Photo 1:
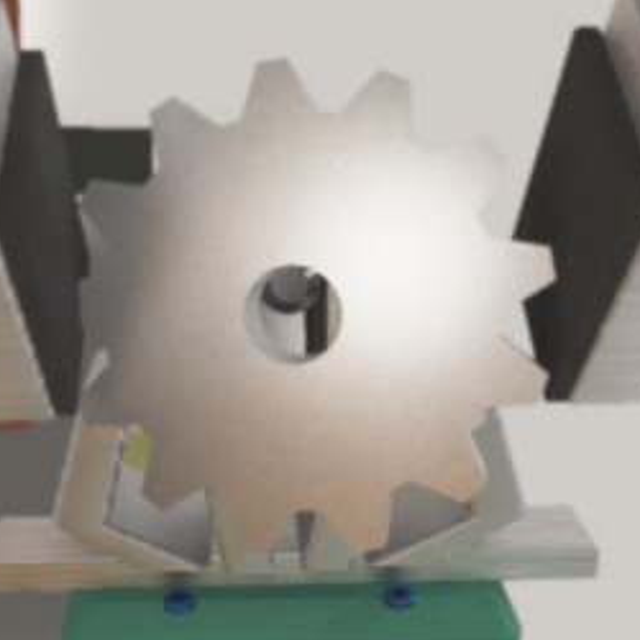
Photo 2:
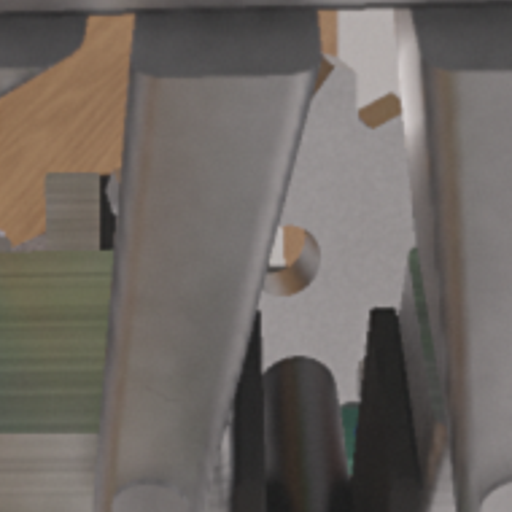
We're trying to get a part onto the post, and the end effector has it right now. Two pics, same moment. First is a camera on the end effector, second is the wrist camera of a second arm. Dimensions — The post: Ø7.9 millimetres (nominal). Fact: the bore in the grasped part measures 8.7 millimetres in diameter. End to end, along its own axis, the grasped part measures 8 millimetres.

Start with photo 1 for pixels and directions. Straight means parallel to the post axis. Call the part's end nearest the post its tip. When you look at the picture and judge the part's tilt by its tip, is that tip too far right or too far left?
The tip is too far right.
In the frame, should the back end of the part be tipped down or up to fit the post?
down
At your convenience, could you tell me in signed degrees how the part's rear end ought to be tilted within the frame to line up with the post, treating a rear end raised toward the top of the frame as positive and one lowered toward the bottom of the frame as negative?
-2°
